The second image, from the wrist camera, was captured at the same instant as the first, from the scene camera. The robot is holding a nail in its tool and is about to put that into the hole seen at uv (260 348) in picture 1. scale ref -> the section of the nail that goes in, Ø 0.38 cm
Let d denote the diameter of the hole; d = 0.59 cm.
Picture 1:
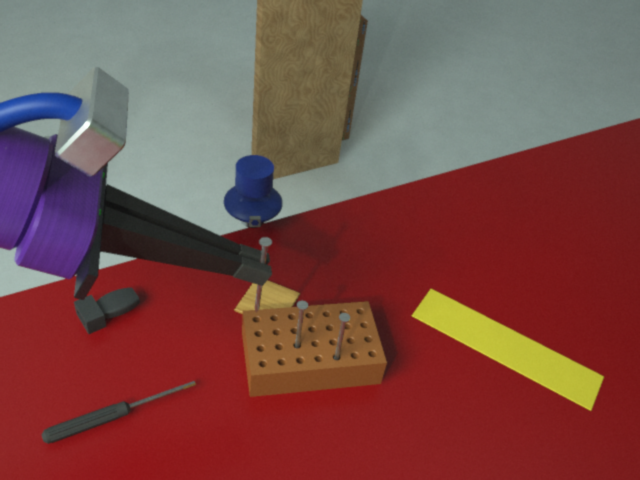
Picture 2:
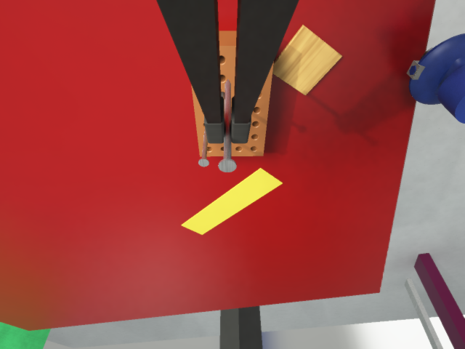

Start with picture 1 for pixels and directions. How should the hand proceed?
Swing the nail's tail end 3° left, pivoting on its tip. Move the nail 5.1 mm right and 4.3 mm towards the camera. Then slide it straight in.
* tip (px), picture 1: [256, 312]
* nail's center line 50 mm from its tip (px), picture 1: [262, 266]
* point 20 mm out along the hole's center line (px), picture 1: [261, 332]
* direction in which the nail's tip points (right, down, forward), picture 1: [-0.15, 0.71, 0.68]
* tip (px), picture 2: [228, 79]
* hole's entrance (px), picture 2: [221, 60]
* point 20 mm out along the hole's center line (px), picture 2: [220, 72]
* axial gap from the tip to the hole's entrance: 37.9 mm
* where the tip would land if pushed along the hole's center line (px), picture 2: [228, 54]
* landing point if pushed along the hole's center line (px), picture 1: [254, 343]
